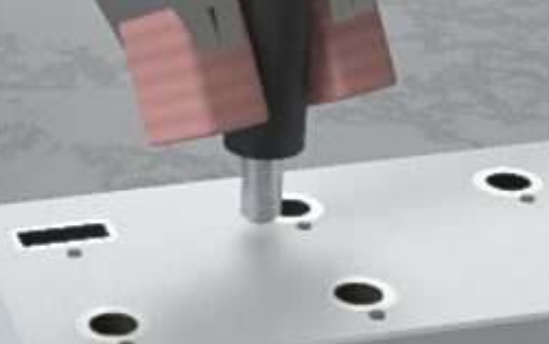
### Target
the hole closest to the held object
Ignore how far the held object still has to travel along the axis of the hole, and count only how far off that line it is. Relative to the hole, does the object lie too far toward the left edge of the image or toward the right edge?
It lies too far toward the left edge.

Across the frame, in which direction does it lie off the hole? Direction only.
left

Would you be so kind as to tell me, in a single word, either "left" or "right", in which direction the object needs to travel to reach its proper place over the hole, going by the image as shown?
right

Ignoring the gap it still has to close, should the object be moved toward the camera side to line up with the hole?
No
